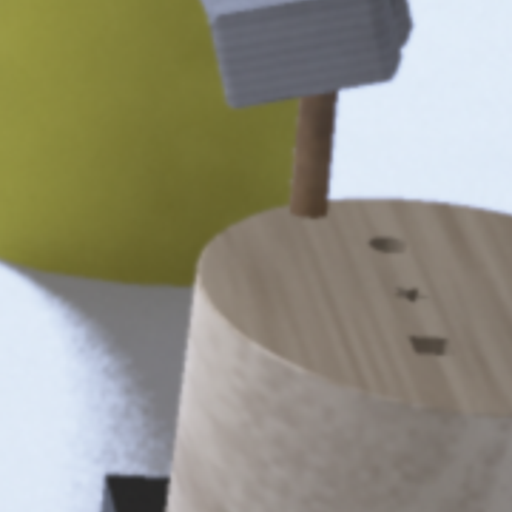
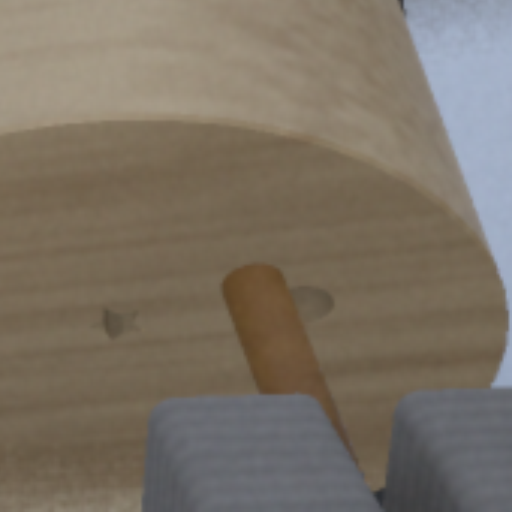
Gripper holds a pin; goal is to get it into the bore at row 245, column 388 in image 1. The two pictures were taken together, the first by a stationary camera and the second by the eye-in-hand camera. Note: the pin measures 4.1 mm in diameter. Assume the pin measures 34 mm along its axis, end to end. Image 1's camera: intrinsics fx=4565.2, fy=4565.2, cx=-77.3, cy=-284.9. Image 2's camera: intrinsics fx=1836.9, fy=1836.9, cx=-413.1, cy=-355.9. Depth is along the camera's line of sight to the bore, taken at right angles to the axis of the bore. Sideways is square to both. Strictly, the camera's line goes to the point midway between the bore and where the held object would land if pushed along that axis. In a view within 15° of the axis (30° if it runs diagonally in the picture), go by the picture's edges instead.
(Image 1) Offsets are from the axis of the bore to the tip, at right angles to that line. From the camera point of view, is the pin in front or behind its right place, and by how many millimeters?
In front, 5.6 mm
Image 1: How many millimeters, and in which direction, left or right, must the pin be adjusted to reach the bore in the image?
9.2 mm, right
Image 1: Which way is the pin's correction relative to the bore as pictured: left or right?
Right
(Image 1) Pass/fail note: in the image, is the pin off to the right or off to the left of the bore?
Off to the left
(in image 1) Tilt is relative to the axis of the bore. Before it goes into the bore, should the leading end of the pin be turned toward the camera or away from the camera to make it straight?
away
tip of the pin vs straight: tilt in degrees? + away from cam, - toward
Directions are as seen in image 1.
-6°
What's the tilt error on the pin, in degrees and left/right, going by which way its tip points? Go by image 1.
2° right
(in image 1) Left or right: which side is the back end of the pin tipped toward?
Left
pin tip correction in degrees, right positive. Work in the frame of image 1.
-2
